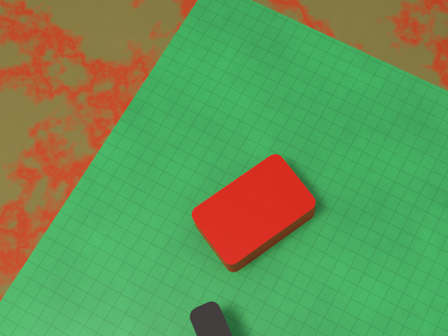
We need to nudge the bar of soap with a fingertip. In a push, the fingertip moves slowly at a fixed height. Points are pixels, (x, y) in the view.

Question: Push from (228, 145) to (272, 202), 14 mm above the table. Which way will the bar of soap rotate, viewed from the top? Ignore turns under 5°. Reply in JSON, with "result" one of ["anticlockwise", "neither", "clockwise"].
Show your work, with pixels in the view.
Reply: In the view, it goes mostly down.
The center of mass is at (254, 212).
The push's line passes right of the center of mass.
Pushing down, right of the center of mass, turns it clockwise.
Answer: {"result": "clockwise"}
